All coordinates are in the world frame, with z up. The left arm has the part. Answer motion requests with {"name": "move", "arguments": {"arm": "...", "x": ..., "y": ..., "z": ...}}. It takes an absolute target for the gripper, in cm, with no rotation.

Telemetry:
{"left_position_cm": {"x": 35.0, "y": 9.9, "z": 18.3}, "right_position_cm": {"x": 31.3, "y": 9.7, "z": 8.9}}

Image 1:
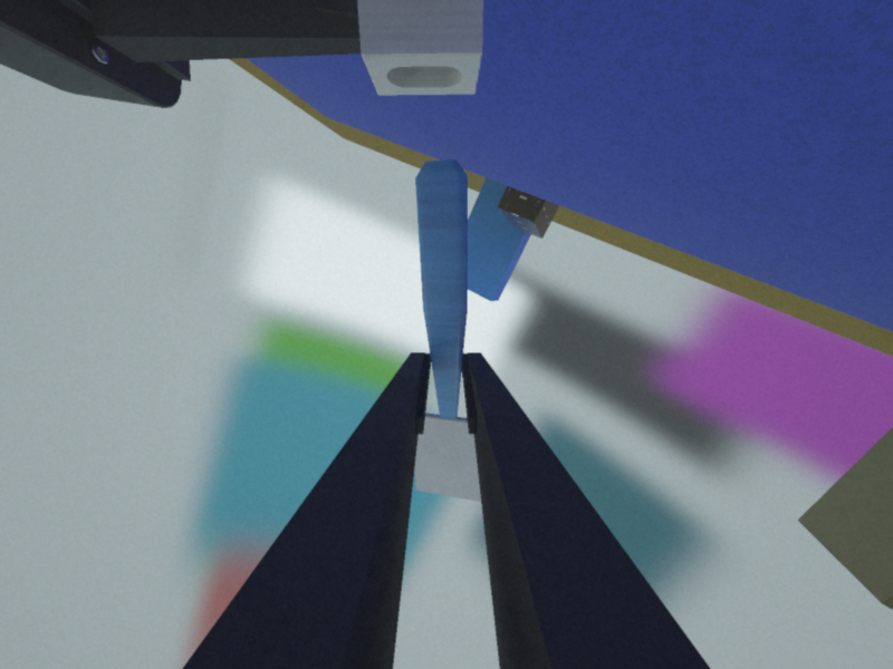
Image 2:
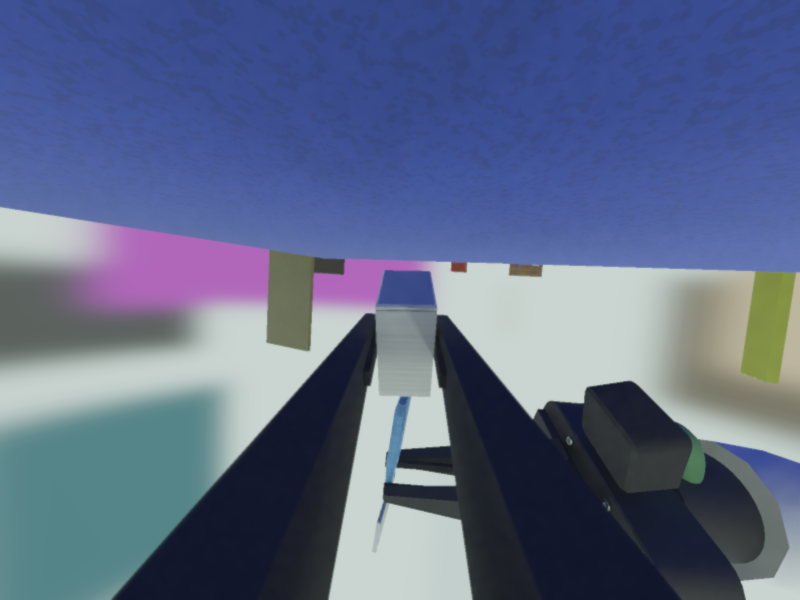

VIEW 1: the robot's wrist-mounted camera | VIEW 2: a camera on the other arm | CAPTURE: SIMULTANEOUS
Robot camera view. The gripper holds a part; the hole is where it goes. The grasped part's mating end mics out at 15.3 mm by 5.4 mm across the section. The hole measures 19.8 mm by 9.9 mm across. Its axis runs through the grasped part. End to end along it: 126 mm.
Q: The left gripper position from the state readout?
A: {"x": 35.0, "y": 9.9, "z": 18.3}
